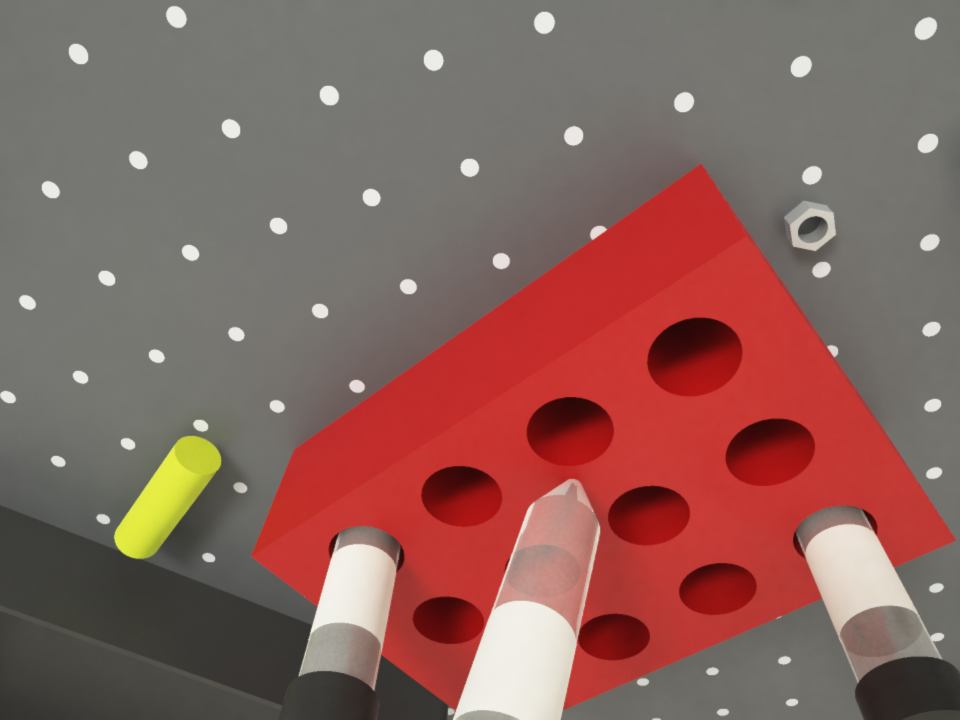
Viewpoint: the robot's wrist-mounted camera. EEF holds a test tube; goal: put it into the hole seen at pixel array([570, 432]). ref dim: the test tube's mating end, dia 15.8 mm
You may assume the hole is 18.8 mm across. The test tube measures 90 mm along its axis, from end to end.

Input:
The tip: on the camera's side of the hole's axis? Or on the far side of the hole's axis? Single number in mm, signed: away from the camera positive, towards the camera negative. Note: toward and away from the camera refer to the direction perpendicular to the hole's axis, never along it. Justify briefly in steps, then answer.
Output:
Tip at (573, 486), hole at (570, 432)
Gap along the axis ≈ 0.6 mm
Pushed straight in, it lands at (573, 484)
Its miss has a component of 51.8 px away from the camera
Scale that way ≈ 3.52 px/mm
Offset = 51.8 / 3.52 = 14.7 mm
=> 14.7
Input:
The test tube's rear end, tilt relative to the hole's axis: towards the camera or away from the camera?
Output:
Towards
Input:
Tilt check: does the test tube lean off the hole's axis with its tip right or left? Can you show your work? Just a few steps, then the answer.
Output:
Tip at (573, 486)
50 mm back along its center line: (524, 660)
If it were straight, that would be at (589, 684)
The difference has a component of 63.0 px left
At about 5.93 px/mm, that's 63.0 / 5.93 = 10.6 mm
Its rear end leans asin(10.6 / 50) = 12° that way, so its tip points right
=> Right
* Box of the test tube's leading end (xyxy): [564, 478, 582, 493]
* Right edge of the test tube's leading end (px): (582, 486)
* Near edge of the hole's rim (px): (567, 397)
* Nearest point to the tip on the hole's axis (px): (570, 434)
